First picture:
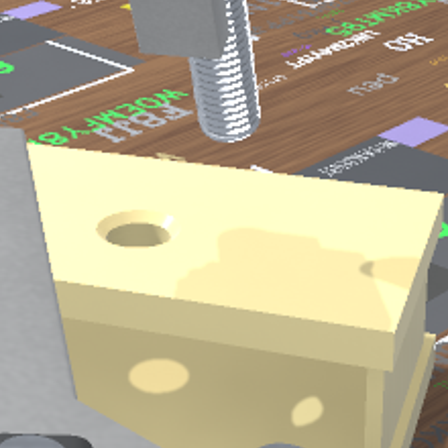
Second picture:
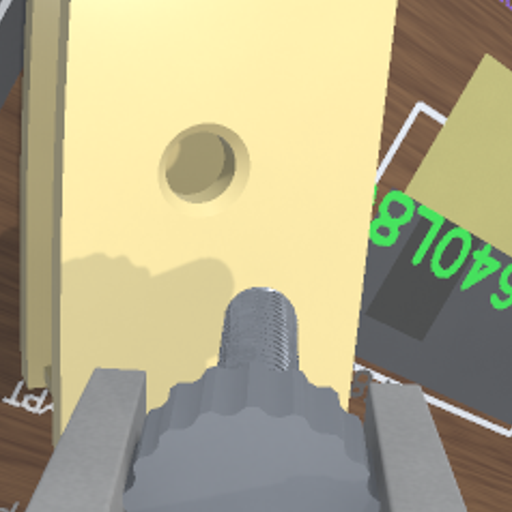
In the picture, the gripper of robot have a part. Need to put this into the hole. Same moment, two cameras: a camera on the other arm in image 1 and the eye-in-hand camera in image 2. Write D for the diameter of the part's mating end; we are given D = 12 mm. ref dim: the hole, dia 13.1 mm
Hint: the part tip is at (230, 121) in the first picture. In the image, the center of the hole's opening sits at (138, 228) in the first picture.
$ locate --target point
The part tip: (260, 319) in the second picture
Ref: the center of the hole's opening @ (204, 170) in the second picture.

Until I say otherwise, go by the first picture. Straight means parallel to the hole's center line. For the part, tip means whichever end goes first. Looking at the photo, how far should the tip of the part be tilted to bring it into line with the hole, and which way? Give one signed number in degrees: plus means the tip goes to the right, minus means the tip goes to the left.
-7°
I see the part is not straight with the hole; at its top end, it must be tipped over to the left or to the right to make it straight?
It must be tipped to the right.
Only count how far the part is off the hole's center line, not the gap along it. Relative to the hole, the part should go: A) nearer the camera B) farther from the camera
B
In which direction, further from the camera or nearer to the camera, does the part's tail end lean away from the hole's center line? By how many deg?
nearer, 23°
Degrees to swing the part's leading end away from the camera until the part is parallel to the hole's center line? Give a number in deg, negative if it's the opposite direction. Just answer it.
-23
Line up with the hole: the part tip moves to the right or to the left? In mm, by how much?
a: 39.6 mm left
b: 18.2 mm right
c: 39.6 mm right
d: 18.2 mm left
d
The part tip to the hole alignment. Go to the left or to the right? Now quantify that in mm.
left, 18.2 mm
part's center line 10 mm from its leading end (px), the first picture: (224, 84)
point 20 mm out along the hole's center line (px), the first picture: (136, 136)
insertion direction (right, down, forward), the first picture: [0.04, 0.94, 0.35]
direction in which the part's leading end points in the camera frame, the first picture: [0.18, 0.72, 0.67]
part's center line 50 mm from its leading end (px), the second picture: (252, 479)
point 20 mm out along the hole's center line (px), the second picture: (246, 202)
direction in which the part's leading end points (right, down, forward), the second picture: [-0.06, -0.40, 0.91]
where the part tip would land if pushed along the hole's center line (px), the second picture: (209, 268)
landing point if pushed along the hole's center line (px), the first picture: (229, 235)
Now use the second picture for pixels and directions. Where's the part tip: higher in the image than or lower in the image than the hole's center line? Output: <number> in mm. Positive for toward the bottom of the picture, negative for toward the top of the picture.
18.5
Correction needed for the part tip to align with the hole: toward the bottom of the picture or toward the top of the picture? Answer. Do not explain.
up
